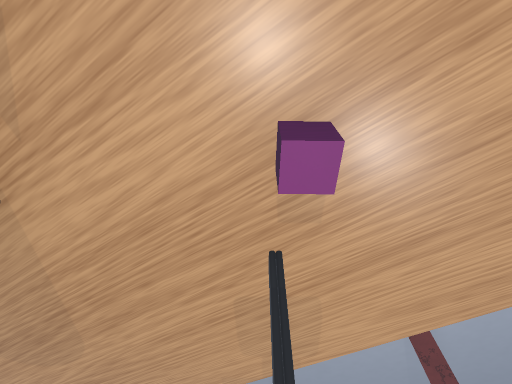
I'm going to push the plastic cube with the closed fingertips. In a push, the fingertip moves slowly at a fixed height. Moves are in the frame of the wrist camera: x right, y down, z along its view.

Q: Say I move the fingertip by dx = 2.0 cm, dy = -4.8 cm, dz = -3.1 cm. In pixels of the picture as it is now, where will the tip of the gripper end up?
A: (323, 168)

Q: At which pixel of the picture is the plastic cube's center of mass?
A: (305, 156)

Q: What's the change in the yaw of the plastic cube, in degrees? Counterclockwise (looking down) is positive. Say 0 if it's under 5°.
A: 31

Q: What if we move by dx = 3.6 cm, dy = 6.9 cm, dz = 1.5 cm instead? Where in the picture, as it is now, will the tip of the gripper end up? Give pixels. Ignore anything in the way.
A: (331, 360)

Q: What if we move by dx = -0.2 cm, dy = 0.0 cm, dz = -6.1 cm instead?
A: (283, 301)
